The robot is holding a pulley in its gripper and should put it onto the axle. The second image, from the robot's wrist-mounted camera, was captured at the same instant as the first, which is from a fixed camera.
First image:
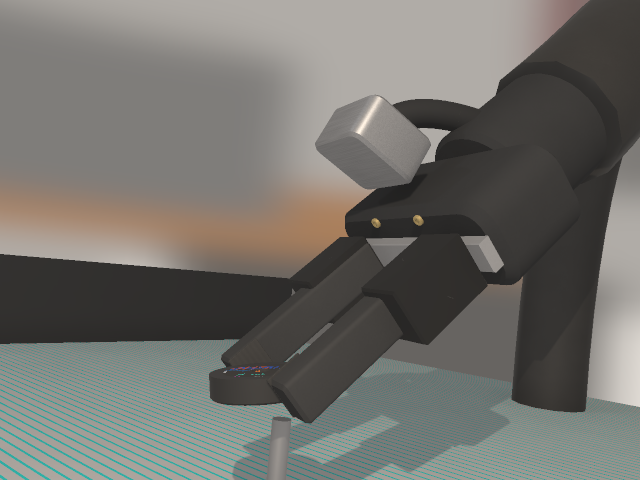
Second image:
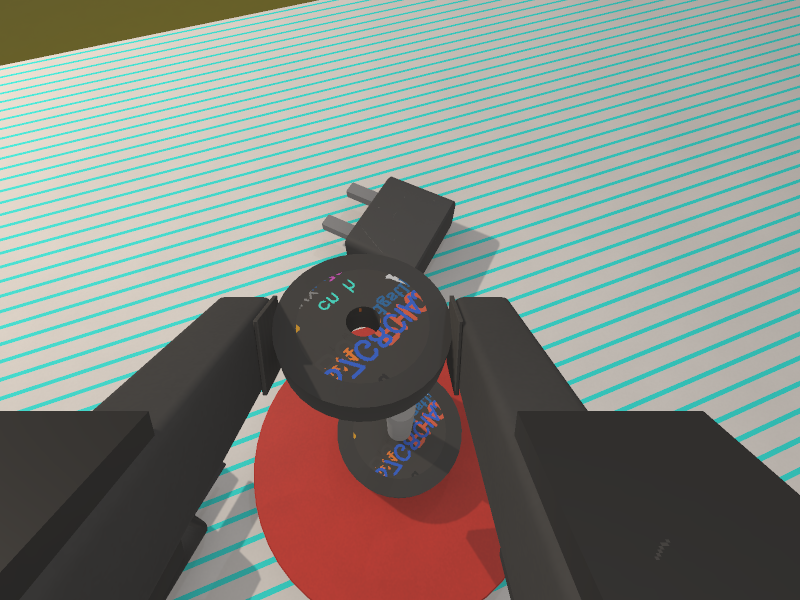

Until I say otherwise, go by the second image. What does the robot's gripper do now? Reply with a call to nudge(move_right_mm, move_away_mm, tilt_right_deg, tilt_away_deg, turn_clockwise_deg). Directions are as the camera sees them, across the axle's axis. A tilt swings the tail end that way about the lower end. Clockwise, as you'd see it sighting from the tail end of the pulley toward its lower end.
nudge(8.1, -14.9, -4, -7, 0)
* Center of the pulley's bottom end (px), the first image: [263, 394]
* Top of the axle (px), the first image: [281, 419]
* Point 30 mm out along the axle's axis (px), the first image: [288, 349]
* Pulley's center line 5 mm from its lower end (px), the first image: [262, 382]
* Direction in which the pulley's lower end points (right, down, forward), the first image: [0.05, 1.00, -0.05]
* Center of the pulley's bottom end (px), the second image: [363, 341]
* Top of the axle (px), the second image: [400, 406]
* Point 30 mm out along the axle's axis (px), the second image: [402, 373]
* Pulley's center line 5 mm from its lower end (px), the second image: [363, 331]
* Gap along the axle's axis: 13 mm
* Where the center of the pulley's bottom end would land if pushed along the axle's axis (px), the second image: [366, 357]
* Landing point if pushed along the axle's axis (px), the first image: [260, 425]
